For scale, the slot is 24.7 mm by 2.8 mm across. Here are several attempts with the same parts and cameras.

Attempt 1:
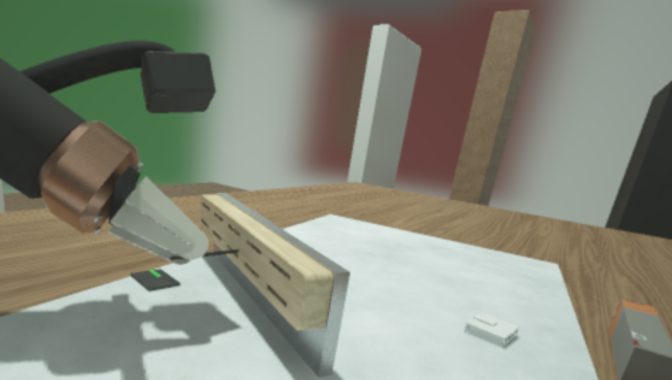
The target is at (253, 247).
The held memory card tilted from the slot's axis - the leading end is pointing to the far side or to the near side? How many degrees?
16° to the far side
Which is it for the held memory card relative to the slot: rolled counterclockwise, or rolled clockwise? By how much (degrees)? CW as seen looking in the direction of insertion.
20° counterclockwise
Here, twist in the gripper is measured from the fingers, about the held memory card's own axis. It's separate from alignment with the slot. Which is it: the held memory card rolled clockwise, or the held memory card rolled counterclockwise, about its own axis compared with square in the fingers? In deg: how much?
6° clockwise
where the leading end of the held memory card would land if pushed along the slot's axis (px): (244, 251)
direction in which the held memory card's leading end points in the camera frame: [0.76, -0.10, 0.65]

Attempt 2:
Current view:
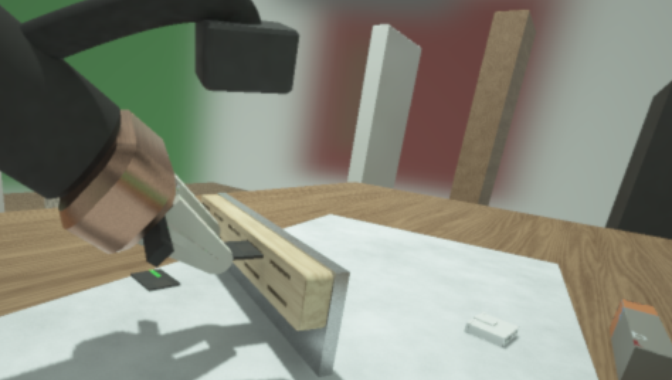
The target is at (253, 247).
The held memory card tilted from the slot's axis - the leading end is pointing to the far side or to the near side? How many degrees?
1° to the far side
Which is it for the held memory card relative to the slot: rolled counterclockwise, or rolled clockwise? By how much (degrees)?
2° clockwise
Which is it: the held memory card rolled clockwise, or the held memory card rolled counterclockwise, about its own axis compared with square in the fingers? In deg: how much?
14° counterclockwise
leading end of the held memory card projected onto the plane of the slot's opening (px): (256, 248)
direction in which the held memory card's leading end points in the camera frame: [0.90, -0.06, 0.43]

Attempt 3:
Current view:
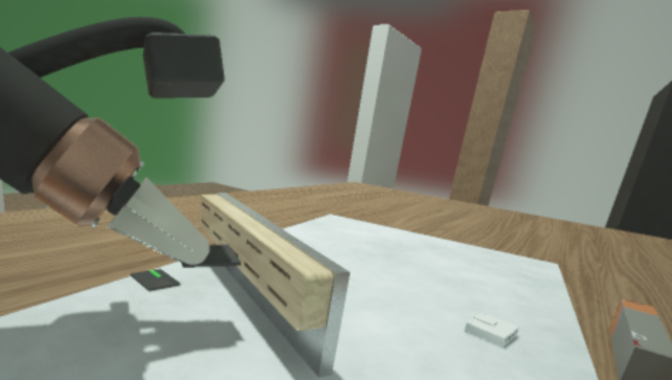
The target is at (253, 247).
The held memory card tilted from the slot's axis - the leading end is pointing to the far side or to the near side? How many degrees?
0°
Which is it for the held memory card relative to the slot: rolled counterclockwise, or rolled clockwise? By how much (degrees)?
7° clockwise
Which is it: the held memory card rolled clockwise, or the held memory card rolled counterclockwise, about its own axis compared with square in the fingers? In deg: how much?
23° clockwise
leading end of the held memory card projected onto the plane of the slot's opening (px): (253, 254)
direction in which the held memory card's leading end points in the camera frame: [0.91, -0.02, 0.41]

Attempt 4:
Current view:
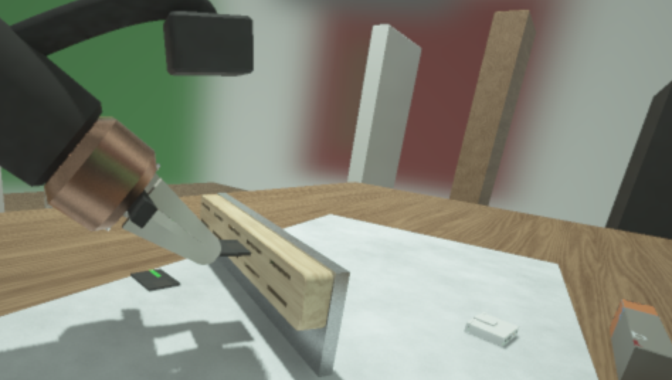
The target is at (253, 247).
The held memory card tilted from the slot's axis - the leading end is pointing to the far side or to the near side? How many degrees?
0°
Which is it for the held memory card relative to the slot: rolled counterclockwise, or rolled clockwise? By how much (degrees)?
0°
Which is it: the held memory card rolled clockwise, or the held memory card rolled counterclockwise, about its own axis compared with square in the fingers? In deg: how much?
0°
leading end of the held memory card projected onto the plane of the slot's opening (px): (253, 247)
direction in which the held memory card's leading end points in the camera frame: [0.91, -0.02, 0.41]

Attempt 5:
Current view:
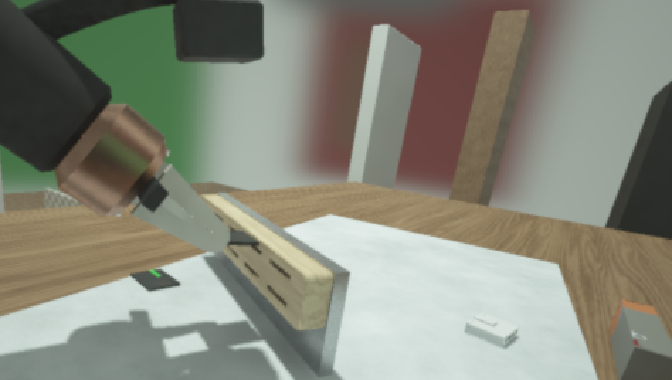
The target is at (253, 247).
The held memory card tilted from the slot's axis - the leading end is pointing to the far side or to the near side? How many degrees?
4° to the far side
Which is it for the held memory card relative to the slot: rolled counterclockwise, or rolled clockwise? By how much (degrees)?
0°
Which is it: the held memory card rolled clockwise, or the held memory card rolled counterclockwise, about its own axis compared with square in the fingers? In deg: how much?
0°
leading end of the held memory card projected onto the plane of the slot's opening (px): (254, 238)
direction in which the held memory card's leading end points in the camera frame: [0.88, 0.02, 0.48]

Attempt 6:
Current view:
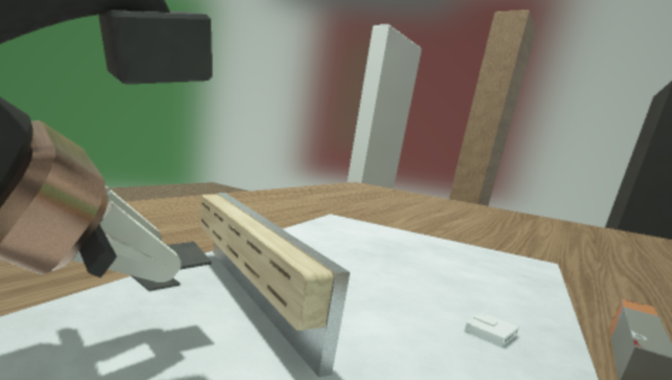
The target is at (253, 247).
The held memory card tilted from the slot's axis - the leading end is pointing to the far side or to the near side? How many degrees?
8° to the far side
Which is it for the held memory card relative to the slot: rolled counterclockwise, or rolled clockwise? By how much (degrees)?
10° clockwise
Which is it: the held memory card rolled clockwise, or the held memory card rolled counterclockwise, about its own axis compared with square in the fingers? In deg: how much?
0°
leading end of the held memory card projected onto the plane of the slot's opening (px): (253, 251)
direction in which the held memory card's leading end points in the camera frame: [0.83, -0.14, 0.53]

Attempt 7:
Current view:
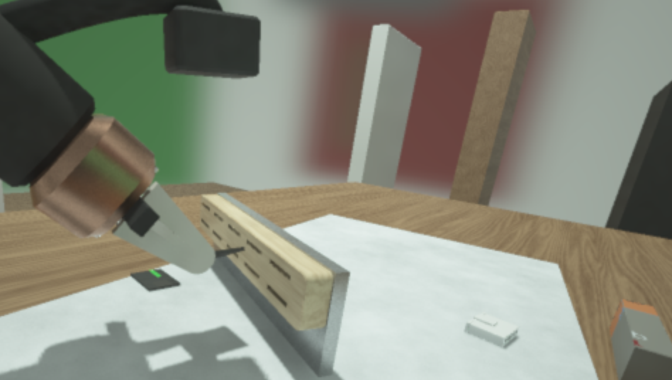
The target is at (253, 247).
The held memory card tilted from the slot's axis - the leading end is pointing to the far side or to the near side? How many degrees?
14° to the far side
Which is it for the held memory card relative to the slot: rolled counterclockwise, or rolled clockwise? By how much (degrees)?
26° counterclockwise
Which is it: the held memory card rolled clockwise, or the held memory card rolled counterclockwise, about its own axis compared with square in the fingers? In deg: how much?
26° counterclockwise
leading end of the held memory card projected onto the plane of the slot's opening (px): (256, 251)
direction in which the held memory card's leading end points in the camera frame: [0.78, -0.12, 0.62]

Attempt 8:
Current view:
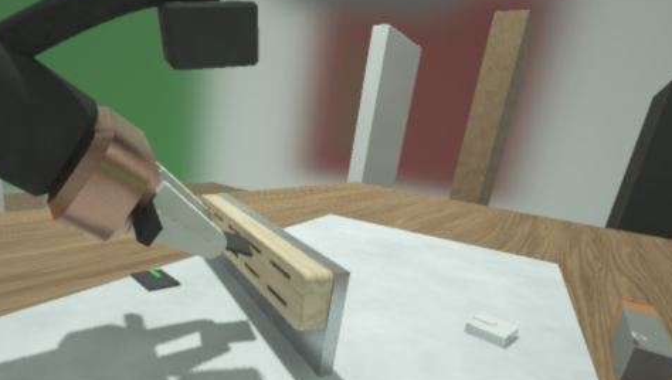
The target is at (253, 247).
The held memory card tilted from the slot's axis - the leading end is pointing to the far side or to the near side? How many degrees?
0°
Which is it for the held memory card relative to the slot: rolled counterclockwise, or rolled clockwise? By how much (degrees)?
8° clockwise
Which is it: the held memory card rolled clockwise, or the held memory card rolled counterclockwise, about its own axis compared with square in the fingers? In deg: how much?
2° counterclockwise
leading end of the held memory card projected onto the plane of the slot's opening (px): (253, 246)
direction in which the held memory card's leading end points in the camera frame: [0.88, 0.26, 0.40]
